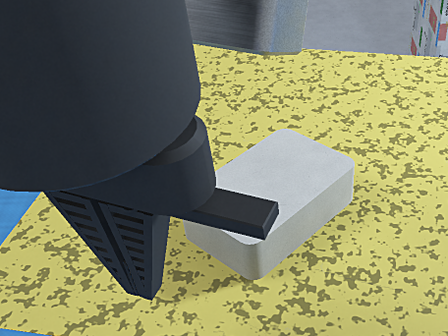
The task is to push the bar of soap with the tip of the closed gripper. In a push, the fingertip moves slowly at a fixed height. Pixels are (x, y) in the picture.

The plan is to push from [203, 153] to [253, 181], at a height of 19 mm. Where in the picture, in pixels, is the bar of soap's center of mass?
[270, 198]

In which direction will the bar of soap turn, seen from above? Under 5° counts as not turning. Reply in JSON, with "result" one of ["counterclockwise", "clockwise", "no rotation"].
{"result": "no rotation"}
